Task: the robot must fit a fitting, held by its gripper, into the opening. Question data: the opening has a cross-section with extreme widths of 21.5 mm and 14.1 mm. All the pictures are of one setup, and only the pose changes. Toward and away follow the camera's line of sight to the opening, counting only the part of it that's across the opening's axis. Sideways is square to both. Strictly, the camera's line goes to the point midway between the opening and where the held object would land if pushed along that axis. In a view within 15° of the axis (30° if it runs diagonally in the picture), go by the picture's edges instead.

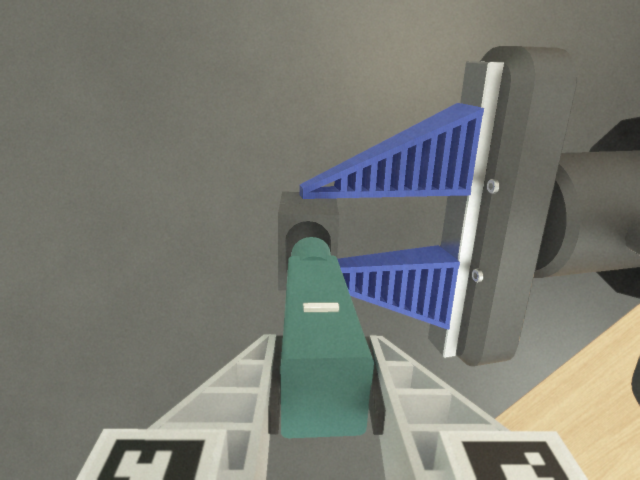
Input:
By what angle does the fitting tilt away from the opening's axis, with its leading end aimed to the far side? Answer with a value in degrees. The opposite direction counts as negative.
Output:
-5
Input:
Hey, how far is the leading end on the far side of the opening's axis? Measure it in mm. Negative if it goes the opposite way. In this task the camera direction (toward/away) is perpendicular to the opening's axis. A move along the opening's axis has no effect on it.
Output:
+1
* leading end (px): (310, 263)
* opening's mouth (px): (307, 253)
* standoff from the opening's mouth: 5 mm

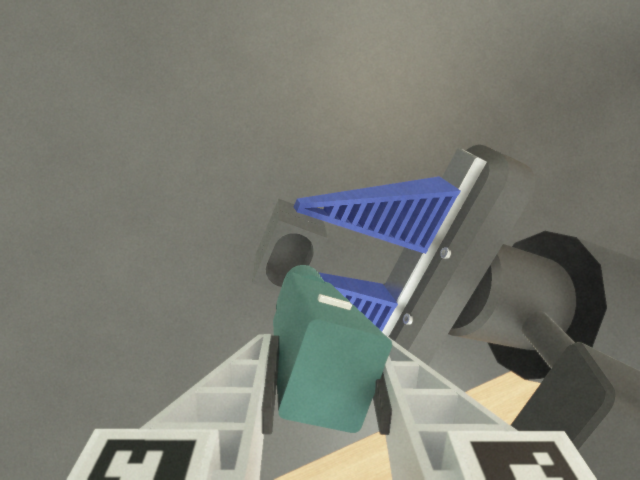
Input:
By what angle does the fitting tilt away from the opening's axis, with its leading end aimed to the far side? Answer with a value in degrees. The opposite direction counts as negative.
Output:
+11
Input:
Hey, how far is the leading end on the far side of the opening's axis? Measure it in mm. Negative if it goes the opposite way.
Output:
0
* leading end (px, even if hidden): (298, 293)
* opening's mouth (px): (289, 261)
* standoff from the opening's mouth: 24 mm

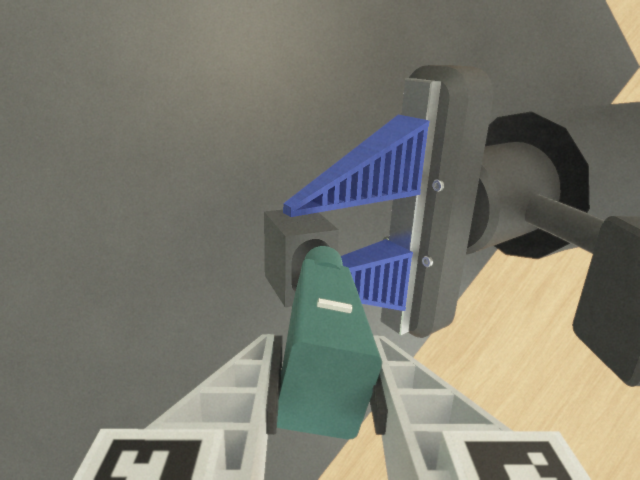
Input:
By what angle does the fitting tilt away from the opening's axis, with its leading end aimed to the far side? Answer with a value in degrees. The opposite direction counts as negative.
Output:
+14
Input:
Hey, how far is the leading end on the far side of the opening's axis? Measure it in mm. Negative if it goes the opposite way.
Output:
-5
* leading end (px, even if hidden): (319, 273)
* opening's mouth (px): (311, 269)
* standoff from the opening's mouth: 12 mm

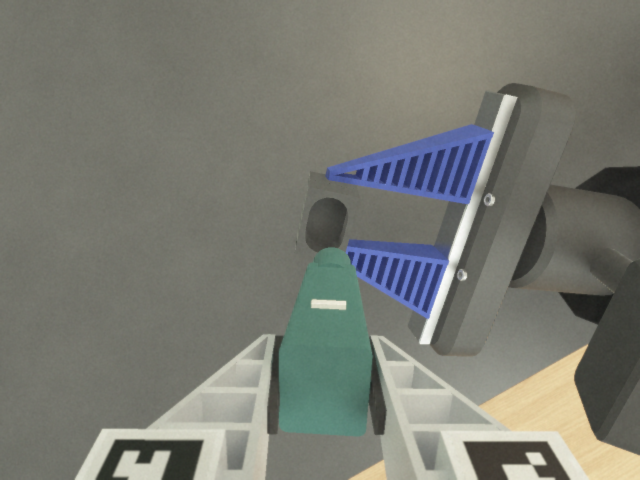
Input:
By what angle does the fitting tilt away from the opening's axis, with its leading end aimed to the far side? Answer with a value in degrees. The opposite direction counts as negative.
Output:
+1
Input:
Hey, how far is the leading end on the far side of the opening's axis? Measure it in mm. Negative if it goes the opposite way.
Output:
+5
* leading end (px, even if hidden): (331, 275)
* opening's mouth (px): (326, 226)
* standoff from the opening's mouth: 30 mm

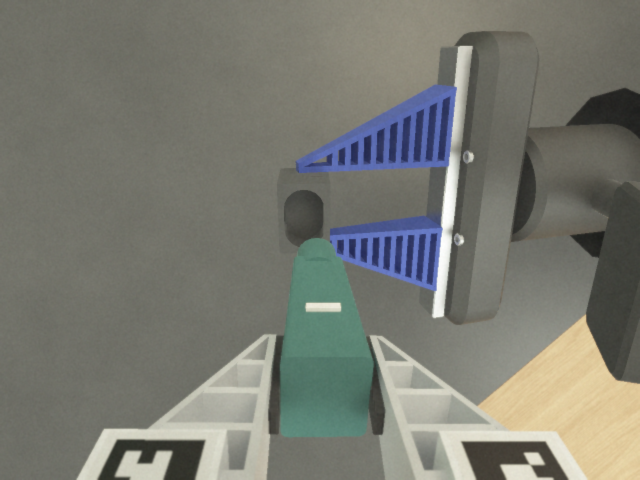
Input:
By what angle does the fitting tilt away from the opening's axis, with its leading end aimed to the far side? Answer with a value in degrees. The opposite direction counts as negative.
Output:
-5
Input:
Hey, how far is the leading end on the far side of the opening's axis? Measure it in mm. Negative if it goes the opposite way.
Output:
+5
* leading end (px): (316, 264)
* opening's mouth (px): (304, 219)
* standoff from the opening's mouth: 28 mm

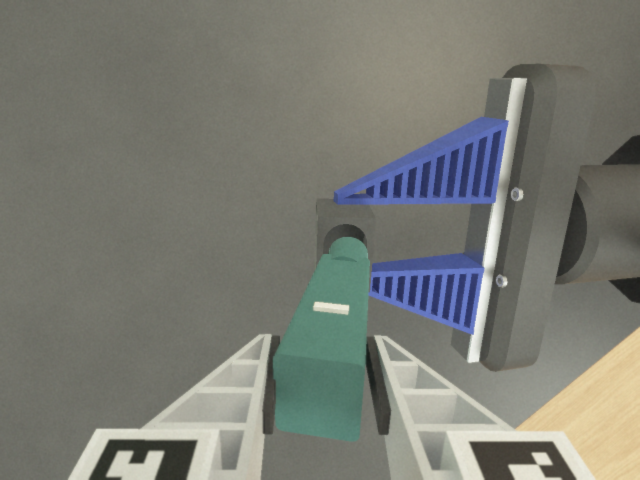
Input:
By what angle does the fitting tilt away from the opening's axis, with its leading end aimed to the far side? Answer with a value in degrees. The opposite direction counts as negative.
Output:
-6
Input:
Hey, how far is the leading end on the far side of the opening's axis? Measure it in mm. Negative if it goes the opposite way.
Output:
-2
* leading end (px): (348, 263)
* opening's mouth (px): (344, 255)
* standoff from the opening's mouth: 12 mm

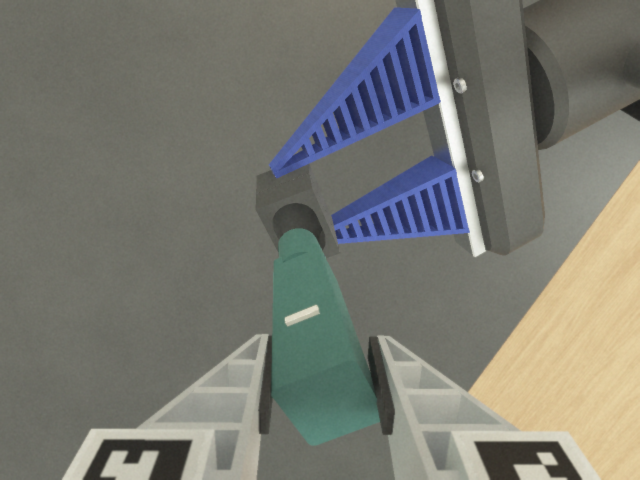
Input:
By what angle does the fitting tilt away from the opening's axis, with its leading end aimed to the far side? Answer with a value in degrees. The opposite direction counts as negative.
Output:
0
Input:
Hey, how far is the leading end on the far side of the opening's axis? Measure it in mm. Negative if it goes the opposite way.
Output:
0
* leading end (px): (302, 253)
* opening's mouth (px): (299, 232)
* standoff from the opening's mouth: 11 mm

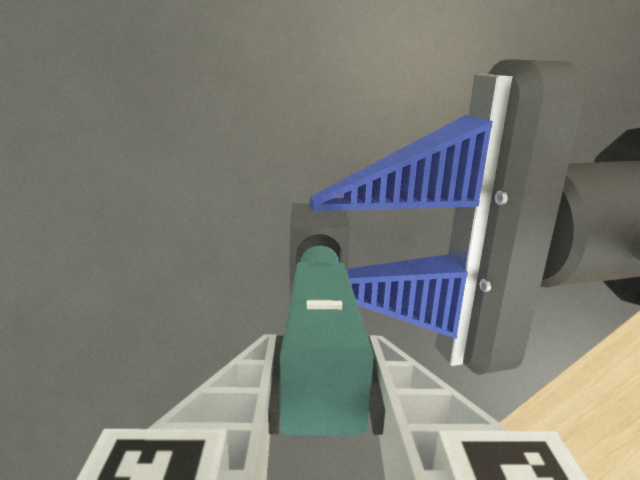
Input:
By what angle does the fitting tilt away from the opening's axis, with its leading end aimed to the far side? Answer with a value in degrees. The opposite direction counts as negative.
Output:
0
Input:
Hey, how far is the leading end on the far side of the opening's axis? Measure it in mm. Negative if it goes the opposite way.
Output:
0
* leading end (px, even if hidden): (319, 273)
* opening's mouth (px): (318, 266)
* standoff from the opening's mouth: 5 mm
